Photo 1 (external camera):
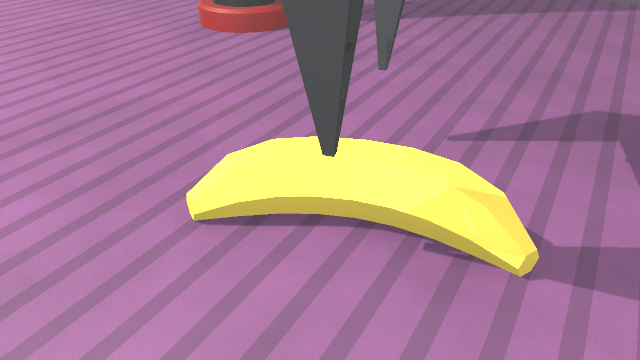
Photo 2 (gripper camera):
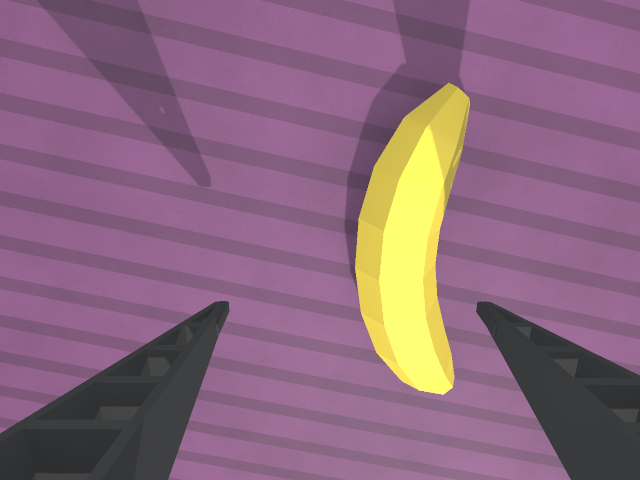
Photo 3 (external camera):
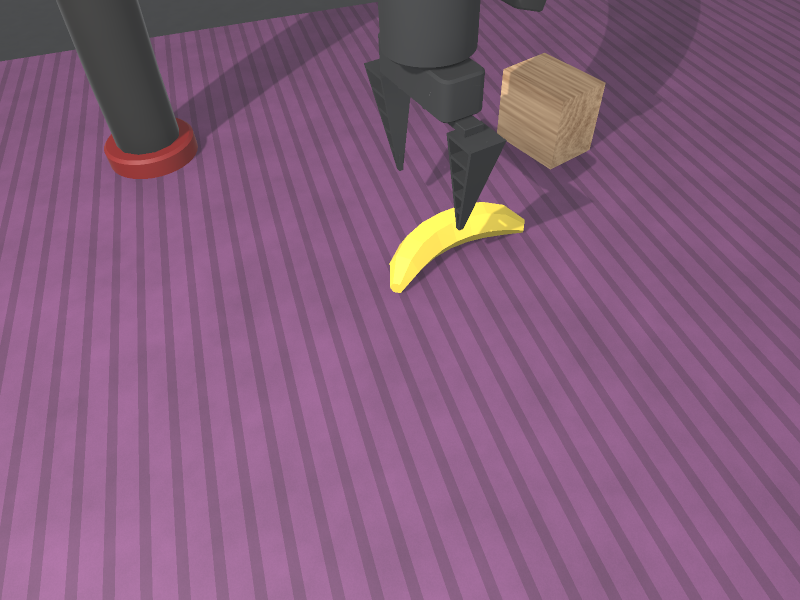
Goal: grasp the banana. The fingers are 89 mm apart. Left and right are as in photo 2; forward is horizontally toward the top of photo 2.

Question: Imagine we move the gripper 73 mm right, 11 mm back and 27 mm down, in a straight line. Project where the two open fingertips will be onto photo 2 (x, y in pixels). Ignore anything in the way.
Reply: [414, 302] and [624, 302]

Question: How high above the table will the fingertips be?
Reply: 13 mm

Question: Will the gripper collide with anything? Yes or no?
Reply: Yes

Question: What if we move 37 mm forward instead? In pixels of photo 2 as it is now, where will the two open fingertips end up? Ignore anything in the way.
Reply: [221, 206] and [489, 205]

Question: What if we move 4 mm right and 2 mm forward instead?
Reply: [239, 301] and [487, 302]
